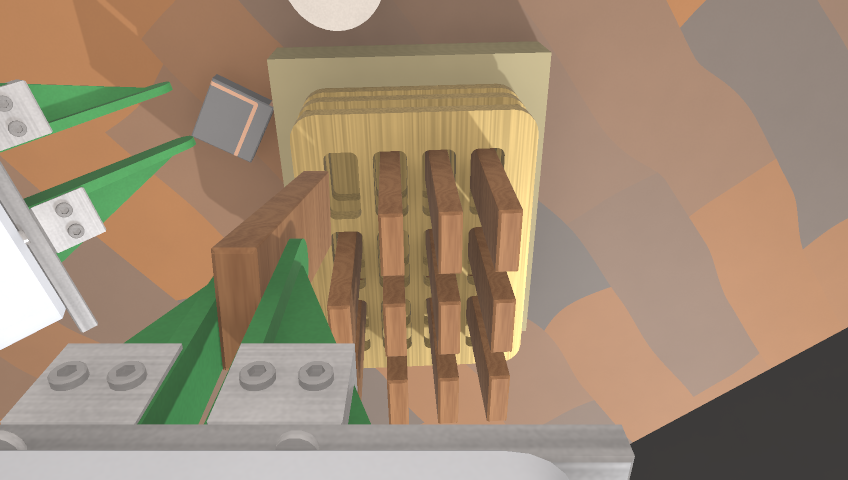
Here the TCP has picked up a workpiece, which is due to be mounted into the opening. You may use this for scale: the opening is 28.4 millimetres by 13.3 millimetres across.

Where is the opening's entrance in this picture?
[342, 186]
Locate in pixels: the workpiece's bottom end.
[317, 207]
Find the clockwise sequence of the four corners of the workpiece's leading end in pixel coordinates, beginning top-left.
[304, 172], [327, 172], [330, 242], [308, 242]
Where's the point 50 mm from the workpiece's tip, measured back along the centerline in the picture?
[280, 256]
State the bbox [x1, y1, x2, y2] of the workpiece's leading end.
[304, 172, 330, 242]
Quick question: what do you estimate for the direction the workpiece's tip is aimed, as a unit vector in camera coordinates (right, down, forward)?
[0.00, -0.27, 0.96]
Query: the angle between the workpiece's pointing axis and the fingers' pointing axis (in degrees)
11°
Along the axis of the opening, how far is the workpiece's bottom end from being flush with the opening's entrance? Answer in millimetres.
50.2 mm
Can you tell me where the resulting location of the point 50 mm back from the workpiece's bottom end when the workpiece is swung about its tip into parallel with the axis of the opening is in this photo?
[295, 300]
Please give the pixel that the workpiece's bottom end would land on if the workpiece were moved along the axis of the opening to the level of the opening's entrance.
[331, 151]
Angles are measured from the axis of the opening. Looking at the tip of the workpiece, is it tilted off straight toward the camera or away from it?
Away
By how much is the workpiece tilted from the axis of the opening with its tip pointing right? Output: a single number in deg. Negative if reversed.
6
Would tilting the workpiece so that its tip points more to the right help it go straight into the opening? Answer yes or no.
no
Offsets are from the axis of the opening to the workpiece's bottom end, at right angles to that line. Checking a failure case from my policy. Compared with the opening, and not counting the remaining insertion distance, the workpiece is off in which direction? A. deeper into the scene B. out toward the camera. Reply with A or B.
B
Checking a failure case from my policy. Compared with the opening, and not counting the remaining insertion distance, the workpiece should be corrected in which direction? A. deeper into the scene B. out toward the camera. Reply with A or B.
A
